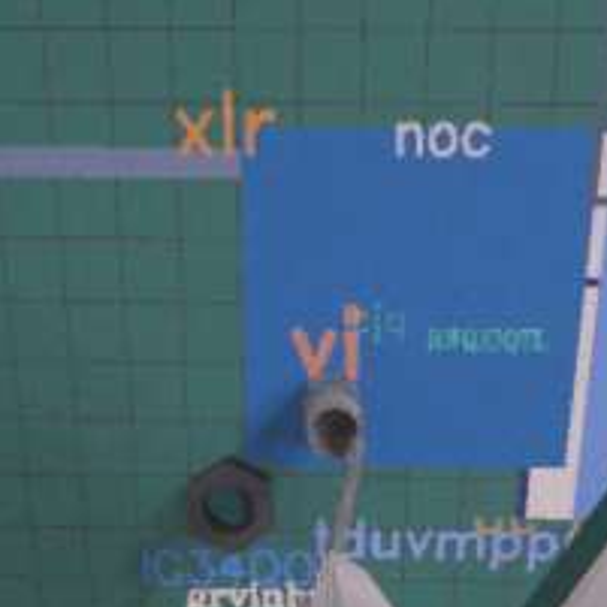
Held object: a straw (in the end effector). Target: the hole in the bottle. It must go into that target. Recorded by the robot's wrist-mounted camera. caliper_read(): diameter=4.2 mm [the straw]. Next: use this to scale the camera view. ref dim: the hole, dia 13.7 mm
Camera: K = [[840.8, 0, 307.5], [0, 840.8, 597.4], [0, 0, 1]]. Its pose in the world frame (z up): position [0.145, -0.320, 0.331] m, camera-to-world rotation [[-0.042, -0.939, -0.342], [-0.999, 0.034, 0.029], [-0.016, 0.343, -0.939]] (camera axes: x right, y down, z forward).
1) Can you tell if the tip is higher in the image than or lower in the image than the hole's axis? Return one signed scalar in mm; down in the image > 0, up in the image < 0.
3.3

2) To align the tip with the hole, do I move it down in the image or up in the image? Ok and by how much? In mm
3.3 mm up

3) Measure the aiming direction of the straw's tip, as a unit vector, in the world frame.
[0.17, -0.11, -0.98]

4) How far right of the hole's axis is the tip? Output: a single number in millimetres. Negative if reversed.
6.6

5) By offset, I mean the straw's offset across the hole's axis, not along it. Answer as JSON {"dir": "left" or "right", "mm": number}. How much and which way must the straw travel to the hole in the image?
{"dir": "left", "mm": 6.6}

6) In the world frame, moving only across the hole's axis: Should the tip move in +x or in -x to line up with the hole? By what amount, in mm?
3.6 mm +x

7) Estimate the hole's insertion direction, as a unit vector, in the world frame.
[0.00, 0.00, -1.00]

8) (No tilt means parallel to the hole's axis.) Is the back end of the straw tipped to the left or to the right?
left

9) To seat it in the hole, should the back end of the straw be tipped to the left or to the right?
right

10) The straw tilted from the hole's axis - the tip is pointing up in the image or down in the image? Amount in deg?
10° up

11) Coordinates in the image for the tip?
(357, 443)

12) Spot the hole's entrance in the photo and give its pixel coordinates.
(334, 431)

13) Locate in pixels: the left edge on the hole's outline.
(311, 431)

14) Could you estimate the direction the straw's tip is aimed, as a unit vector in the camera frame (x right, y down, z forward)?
[0.12, -0.50, 0.86]

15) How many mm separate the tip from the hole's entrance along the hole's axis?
Unclear from nearly end-on: about 0 to 20 mm. A look from the side would help.

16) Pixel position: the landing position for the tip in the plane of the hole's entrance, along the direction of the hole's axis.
(357, 443)

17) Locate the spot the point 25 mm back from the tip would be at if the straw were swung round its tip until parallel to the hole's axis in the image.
(360, 459)

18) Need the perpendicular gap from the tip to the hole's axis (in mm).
7.4
